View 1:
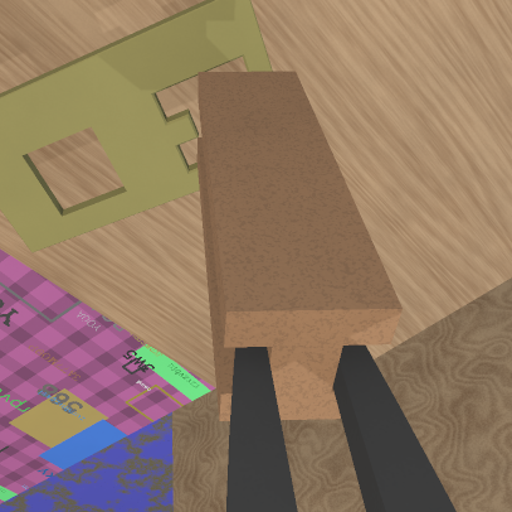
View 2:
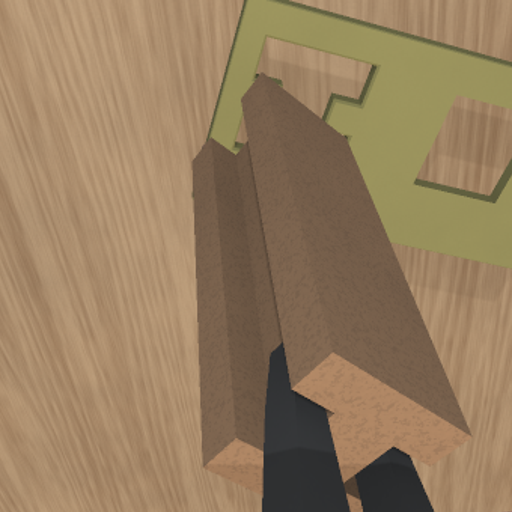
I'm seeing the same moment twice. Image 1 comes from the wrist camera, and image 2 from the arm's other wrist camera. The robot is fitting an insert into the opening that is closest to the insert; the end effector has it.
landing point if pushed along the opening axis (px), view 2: (261, 118)
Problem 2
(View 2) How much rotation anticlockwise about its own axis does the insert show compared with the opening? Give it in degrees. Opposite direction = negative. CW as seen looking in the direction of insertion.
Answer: -22.5
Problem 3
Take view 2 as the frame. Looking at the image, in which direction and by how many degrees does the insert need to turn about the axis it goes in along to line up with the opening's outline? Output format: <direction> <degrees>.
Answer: counterclockwise 22.5
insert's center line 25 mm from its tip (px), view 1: (251, 151)
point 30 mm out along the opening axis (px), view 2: (316, 149)
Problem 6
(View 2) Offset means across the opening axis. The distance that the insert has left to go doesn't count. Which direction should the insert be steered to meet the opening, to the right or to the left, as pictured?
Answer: It should be steered to the right.
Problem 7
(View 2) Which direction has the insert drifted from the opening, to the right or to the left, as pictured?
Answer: It has drifted to the left.
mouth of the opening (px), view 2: (303, 109)
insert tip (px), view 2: (268, 150)
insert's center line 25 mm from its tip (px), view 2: (277, 189)
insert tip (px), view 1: (243, 118)
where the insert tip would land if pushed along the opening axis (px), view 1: (237, 92)
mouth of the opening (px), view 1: (214, 118)
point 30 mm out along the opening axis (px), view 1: (219, 153)
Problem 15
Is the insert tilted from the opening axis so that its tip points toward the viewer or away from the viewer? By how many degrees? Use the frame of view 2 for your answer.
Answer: 0.0°
